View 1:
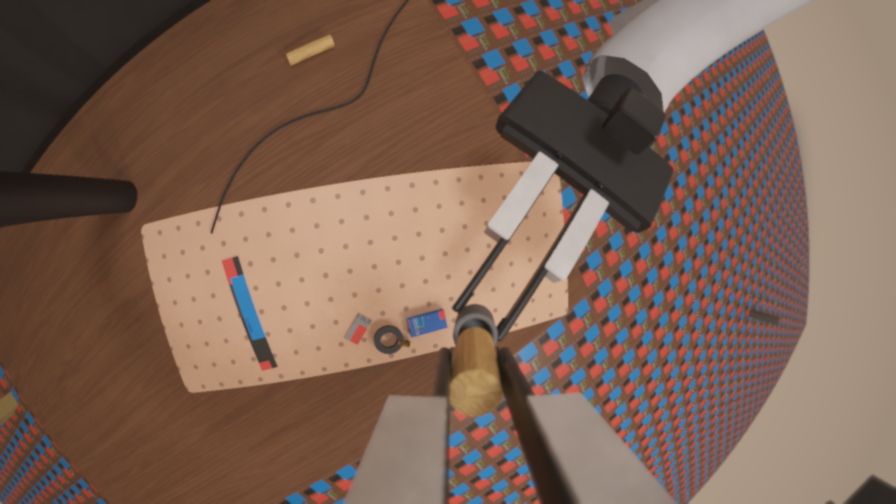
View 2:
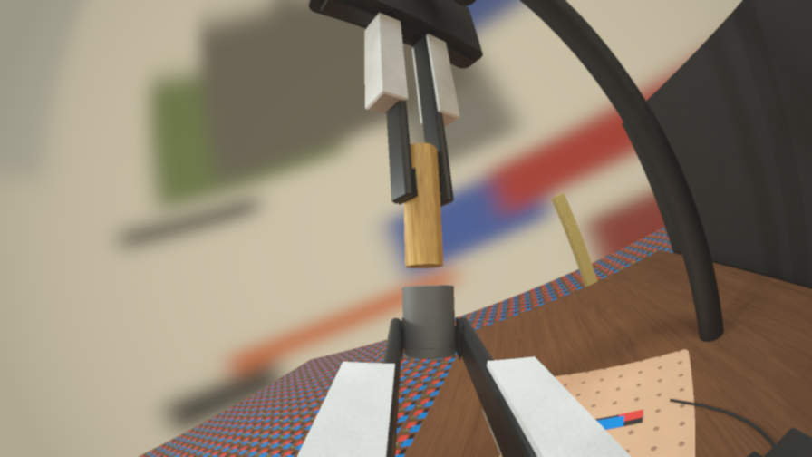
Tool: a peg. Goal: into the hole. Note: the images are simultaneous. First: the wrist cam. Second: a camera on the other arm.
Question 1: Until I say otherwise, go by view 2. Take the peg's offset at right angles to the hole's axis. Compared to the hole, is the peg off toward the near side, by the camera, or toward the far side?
Toward the far side, 1.7 mm.
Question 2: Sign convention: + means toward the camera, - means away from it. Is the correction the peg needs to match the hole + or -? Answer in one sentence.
The correction is +.
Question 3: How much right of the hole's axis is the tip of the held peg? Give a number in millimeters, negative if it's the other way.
-1.3
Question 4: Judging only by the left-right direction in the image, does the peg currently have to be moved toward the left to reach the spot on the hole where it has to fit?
No
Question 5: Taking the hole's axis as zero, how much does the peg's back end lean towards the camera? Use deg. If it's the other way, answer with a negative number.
0
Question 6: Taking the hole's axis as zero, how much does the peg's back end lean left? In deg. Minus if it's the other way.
0
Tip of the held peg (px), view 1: (475, 344)
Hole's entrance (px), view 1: (475, 335)
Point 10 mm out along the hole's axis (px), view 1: (475, 340)
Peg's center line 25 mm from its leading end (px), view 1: (475, 360)
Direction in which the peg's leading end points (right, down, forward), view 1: [0.07, -0.02, 1.00]
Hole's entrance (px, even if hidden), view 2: (427, 286)
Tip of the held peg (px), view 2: (424, 266)
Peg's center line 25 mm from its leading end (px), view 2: (422, 215)
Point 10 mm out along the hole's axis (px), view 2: (427, 265)
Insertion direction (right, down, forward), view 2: [0.02, 0.97, -0.23]
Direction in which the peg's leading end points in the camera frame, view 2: [0.02, 0.97, -0.24]
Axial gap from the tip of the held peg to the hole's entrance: 9.7 mm
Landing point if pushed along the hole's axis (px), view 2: (425, 286)
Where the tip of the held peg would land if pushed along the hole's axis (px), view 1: (475, 339)
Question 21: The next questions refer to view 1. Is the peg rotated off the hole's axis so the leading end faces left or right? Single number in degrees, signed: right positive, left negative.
0
